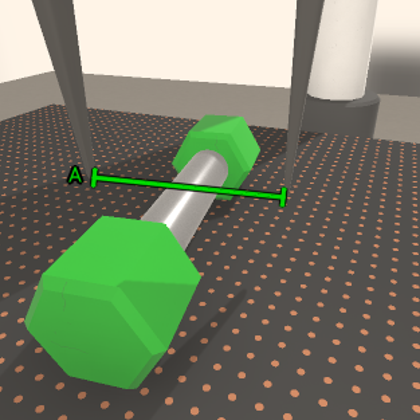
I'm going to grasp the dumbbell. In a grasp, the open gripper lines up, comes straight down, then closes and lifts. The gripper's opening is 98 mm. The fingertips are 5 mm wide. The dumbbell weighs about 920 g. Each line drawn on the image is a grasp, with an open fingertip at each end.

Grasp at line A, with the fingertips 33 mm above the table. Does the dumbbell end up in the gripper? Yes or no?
No
